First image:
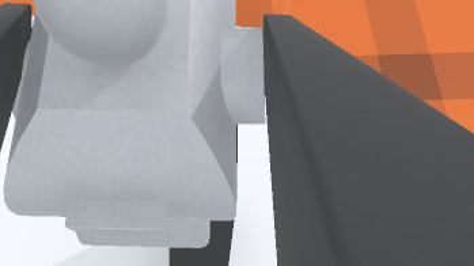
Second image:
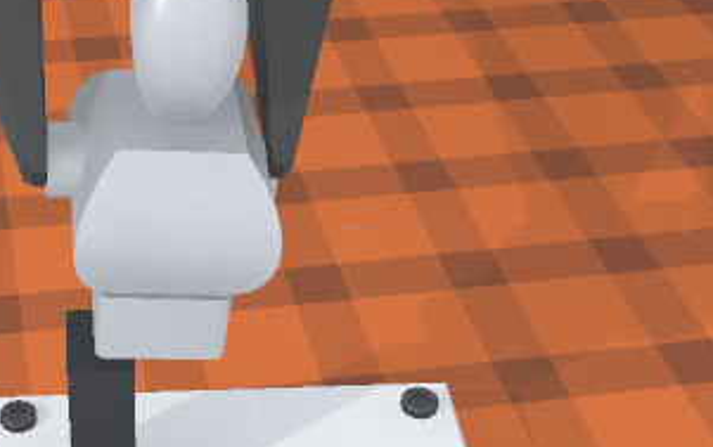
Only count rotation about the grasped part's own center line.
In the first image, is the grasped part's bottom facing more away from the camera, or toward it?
away
